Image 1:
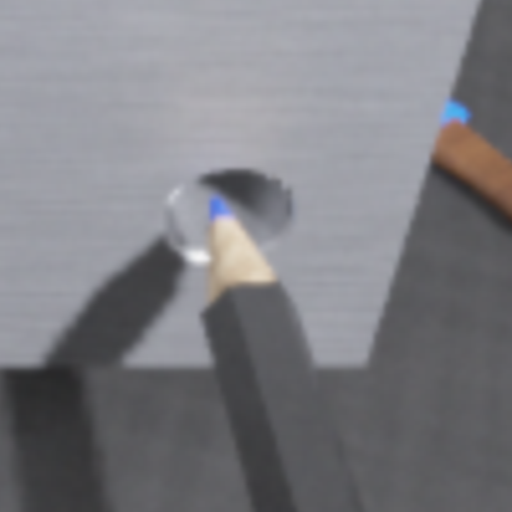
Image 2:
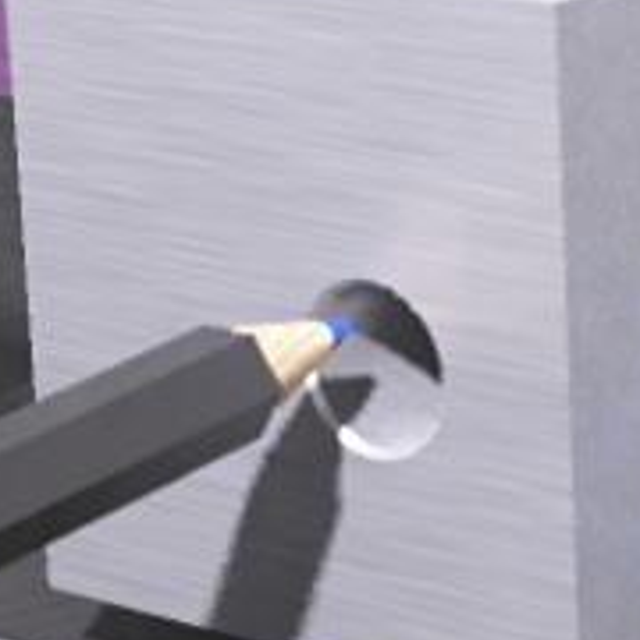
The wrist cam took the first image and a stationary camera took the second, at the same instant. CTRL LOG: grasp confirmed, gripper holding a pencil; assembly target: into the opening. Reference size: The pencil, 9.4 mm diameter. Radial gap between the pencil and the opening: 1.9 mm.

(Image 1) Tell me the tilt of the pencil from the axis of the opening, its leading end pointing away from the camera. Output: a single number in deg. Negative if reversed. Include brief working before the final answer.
Leading end at (214, 200)
30 mm back along its center line: (290, 448)
If it were straight, that would be at (257, 445)
The difference has a component of 9.7 px farther from the camera
At about 6.53 px/mm, that's 9.7 / 6.53 = 1.5 mm
Its back end leans asin(1.5 / 30) = 3° that way, so its leading end points closer to the camera
Answer: -3

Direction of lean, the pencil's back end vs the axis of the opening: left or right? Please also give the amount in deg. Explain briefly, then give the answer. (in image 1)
Leading end at (214, 200)
30 mm back along its center line: (290, 448)
If it were straight, that would be at (257, 445)
The difference has a component of 31.7 px right
At about 11.63 px/mm, that's 31.7 / 11.63 = 2.7 mm
Its back end leans asin(2.7 / 30) = 5° that way, so its leading end points left
Answer: 5° right

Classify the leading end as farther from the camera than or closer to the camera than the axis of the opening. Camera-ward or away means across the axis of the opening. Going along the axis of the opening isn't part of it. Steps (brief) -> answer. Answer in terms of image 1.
Image 1: leading end at (214, 200), opening at (228, 217)
Image 2: leading end at (345, 327), opening at (372, 369)
Let g be the gap along the axis, d the offset away from image 1's camera, and s the offset to the right in image 1
s ≈ -1.2 mm
In image 1 it looks -2.0 mm out along the axis: 0.73 g + 0.68 d = -2.0
In image 2 it looks -3.7 mm across the axis (down is positive): 0.98 d + 0.18 s = -3.7
Solving: g = 0.6 mm, d = -3.6 mm
Answer: closer
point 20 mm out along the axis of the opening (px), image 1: (257, 370)
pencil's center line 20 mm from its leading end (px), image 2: (185, 404)
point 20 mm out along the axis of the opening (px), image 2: (191, 437)
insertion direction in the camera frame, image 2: [0.62, -0.25, 0.74]
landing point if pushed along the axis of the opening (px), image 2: (350, 325)
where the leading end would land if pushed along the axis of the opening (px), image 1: (213, 196)

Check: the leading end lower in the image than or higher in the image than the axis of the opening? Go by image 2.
higher

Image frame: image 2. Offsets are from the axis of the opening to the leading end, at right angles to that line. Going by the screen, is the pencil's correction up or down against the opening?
The correction is down on the screen.
